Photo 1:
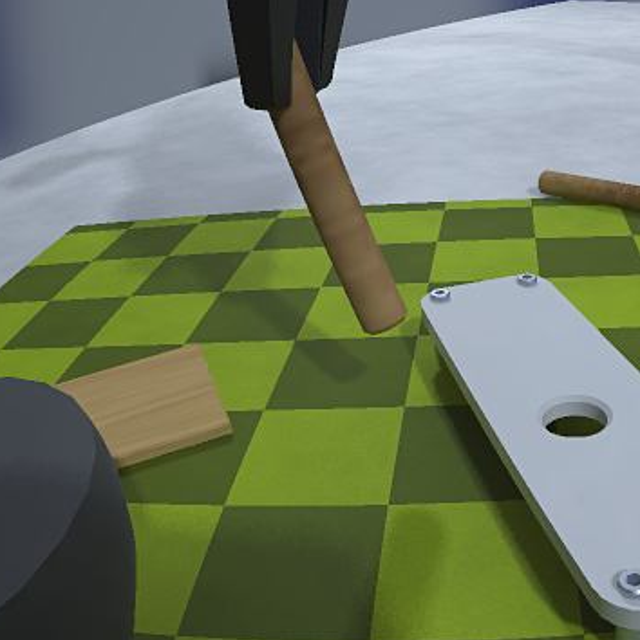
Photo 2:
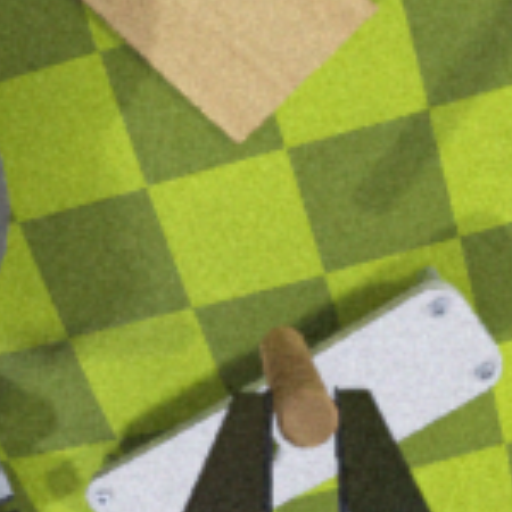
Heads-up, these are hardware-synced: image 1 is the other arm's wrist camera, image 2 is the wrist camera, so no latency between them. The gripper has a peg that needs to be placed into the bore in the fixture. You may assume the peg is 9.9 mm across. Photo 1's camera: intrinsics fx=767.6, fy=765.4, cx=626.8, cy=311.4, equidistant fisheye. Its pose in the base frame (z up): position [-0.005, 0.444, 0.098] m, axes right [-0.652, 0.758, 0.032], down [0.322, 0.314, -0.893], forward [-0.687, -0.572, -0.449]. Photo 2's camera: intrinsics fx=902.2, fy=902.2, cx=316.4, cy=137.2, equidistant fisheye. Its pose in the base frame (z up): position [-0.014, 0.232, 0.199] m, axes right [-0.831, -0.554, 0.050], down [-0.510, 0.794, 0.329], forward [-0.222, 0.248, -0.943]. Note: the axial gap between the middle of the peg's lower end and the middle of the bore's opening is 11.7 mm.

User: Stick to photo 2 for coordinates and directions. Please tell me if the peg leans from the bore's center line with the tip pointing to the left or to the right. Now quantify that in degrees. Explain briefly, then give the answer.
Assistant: Tip at [282, 346]
50 mm back along its center line: [301, 402]
If it were straight, that would be at [286, 495]
The difference has a component of 14.0 px to the right
At about 5.78 px/mm, that's 14.0 / 5.78 = 2.4 mm
Its rear end leans asin(2.4 / 50) = 3° that way, so its tip points to the left
=> Left, 3°
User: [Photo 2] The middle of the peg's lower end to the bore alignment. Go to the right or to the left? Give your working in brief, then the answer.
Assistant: Tip at [282, 346], bore at [256, 451]
Gap along the axis ≈ 11.7 mm
Pushed straight in, it lands at [281, 320]
Its miss has a component of 25.7 px to the right
Scale that way ≈ 4.07 px/mm
Offset = 25.7 / 4.07 = 6.3 mm
=> Left
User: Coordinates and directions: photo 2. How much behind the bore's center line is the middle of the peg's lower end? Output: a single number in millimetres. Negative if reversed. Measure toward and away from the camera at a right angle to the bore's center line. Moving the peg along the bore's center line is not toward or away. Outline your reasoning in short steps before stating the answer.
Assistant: Photo 2: tip at [282, 346], bore at [256, 451]
Photo 1: tip at [387, 325], bore at [574, 415]
Let g be the gap along the axis, d the offset away from photo 2's camera, and s the offset to the right in photo 2
s ≈ 6.3 mm
In photo 2 it looks -23.7 mm out along the axis: 0.63 g + 0.78 d - 0.02 s = -23.7
In photo 1 it looks 17.7 mm out along the axis: 0.82 g - 0.12 d + 0.55 s = 17.7
Solving: g = 11.6 mm, d = -39.6 mm
=> -39.6
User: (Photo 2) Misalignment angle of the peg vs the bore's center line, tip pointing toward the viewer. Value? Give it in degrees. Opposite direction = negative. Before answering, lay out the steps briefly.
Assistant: If it were straight, the peg would be seen about 33° from end-on
It's seen about 12° from end-on
Its rear end leans 33 - 12 = 21° toward the viewer, so its tip points away from the viewer
=> -21
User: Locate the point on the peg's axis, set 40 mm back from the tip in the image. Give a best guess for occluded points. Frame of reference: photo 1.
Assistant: [307, 141]
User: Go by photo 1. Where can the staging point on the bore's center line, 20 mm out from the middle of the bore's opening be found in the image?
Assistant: [574, 321]
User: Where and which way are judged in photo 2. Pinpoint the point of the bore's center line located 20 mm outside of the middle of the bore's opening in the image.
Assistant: [255, 503]
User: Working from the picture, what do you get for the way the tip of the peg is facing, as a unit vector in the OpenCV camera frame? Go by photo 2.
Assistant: [-0.10, 0.04, 0.99]
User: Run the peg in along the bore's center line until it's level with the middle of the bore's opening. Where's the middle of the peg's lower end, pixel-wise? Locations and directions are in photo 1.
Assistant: [394, 374]
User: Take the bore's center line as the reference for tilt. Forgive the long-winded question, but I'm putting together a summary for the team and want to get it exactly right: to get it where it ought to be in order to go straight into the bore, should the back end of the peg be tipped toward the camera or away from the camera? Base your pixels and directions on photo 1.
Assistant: Toward
